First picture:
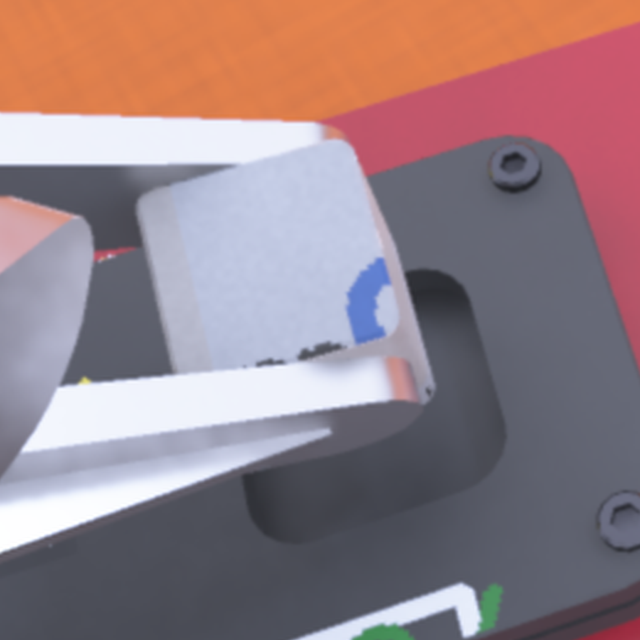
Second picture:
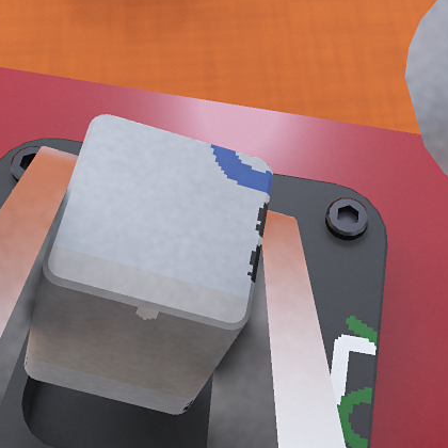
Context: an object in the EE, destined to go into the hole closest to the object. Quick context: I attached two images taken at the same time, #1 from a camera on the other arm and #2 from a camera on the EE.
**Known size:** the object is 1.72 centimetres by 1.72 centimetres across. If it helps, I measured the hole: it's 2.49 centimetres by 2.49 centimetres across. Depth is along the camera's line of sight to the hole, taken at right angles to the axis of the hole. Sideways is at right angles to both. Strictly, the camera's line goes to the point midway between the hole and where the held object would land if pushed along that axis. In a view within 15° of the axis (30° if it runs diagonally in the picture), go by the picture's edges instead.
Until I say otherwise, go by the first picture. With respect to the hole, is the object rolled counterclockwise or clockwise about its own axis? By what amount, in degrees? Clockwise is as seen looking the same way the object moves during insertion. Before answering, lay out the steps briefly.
Across its leading end, its midline runs from x=232, y=367 to x=410, y=315
Matched to the hole, that would run from x=232, y=367 to x=410, y=315
So it's rolled about 0°
So: 0°
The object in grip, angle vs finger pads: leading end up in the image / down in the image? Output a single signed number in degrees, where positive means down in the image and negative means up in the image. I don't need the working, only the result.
0
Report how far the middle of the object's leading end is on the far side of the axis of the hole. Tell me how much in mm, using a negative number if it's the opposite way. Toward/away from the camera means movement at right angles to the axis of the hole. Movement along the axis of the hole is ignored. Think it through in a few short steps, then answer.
The first picture: leading end at x=322, y=341, hole at x=362, y=400
The second picture: leading end at x=125, y=319, hole at x=148, y=348
Let g be the gap along the axis, d the offset away from the first picture's camera, and s the offset to the right in the first picture
s ≈ 0.0 mm
In the first picture it looks 6.4 mm out along the axis: 0.5 g + 0.87 d = 6.4
In the second picture it looks -1.9 mm across the axis (right is positive): -1.0 d + 0.07 s = -1.9
Solving: g = 9.5 mm, d = 1.9 mm
So: 1.9
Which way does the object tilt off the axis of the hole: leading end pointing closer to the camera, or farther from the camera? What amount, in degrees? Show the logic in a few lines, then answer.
Leading end at x=322, y=341
20 mm back along its center line: x=274, y=272
If it were straight, that would be at x=247, y=230
The difference has a component of 46.6 px closer to the camera
At about 10.28 px/mm, that's 46.6 / 10.28 = 4.5 mm
Its upper end leans asin(4.5 / 20) = 13° that way, so its leading end points farther from the camera
So: Farther, 13°
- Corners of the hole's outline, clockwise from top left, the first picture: x=215, y=332, x=457, y=254, x=519, y=472, x=256, y=560
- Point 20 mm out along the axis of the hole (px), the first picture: x=296, y=302
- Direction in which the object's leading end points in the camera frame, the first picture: [-0.06, 0.33, 0.94]
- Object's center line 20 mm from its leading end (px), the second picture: x=160, y=230
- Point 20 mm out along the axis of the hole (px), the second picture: x=137, y=276
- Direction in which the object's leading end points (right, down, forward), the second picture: [-0.27, 0.56, 0.78]
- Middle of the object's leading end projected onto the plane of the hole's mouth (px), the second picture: x=131, y=350
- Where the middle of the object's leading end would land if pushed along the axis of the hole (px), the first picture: x=352, y=385
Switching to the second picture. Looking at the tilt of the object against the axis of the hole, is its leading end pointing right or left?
Left
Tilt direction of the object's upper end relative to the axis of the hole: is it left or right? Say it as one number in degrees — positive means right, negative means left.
13
